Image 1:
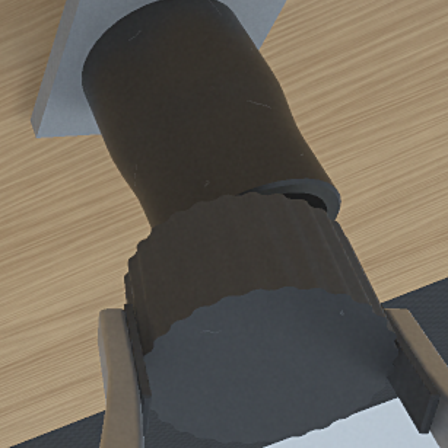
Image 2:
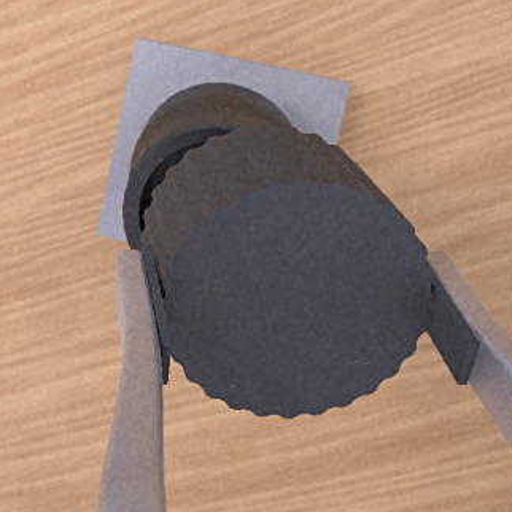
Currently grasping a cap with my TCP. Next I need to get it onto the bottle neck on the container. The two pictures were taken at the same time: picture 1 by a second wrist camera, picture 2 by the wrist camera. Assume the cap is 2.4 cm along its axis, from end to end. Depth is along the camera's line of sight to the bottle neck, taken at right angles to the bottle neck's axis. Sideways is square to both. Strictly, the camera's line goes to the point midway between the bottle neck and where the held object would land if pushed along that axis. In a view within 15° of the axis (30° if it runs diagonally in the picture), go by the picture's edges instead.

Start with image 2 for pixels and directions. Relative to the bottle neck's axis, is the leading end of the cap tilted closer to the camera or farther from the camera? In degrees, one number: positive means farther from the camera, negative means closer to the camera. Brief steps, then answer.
Leading end at [258, 233]
20 mm back along its center line: [289, 290]
If it were straight, that would be at [263, 266]
The difference has a component of 25.8 px farther from the camera
At about 5.42 px/mm, that's 25.8 / 5.42 = 4.8 mm
Its rear end leans asin(4.8 / 20) = 14° that way, so its leading end points closer to the camera
Answer: -14
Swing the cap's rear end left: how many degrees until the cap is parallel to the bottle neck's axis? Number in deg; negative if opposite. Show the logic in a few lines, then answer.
Leading end at [258, 233]
20 mm back along its center line: [289, 290]
If it were straight, that would be at [263, 266]
The difference has a component of 24.5 px right
At about 5.73 px/mm, that's 24.5 / 5.73 = 4.3 mm
Its rear end leans asin(4.3 / 20) = 12° that way, so its leading end points left
Answer: 12
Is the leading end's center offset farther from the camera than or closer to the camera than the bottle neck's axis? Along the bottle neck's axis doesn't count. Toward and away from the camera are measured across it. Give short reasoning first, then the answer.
Image 2: leading end at [258, 233], bottle neck at [216, 218]
Image 1: leading end at [235, 275], bottle neck at [255, 238]
Let g be the gap along the axis, d the offset away from image 2's camera, and s the offset to the right in image 2
s ≈ 8.5 mm
In image 2 it looks 2.4 mm out along the axis: 0.27 g + 0.96 d - 0.08 s = 2.4
In image 1 it looks 5.4 mm out along the axis: 0.91 g - 0.39 d - 0.16 s = 5.4
Solving: g = 7.9 mm, d = 1.0 mm
Answer: farther
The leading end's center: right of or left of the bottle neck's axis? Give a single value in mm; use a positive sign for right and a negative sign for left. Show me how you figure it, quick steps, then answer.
Leading end at [258, 233], bottle neck at [216, 218]
Gap along the axis ≈ 7.9 mm
Pushed straight on, it lands at [257, 223]
Its miss has a component of 40.3 px right
Scale that way ≈ 4.77 px/mm
Offset = 40.3 / 4.77 = 8.4 mm
Answer: 8.4
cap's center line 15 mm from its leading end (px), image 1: [253, 332]
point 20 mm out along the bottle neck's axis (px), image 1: [297, 318]
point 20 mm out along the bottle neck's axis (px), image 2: [216, 247]
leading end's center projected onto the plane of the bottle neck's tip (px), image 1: [220, 245]
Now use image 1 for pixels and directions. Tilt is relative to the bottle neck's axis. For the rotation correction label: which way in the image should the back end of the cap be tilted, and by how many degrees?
Right, 6°
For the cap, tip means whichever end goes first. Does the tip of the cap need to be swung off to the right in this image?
No.
